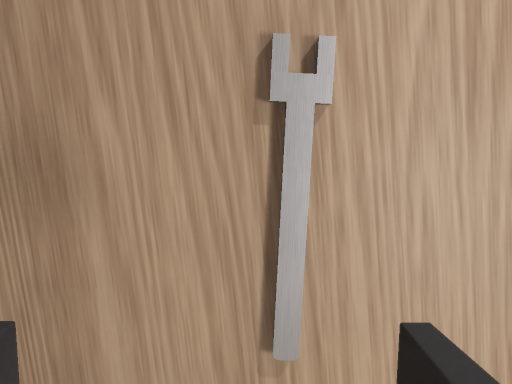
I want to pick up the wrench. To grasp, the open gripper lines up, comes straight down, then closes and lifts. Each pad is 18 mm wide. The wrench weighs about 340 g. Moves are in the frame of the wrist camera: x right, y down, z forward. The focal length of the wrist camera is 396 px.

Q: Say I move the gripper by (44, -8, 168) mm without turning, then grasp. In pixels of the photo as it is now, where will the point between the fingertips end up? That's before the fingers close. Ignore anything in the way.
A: (304, 239)

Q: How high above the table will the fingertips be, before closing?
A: 2 mm

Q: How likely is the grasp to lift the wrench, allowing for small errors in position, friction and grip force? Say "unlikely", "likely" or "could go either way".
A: likely
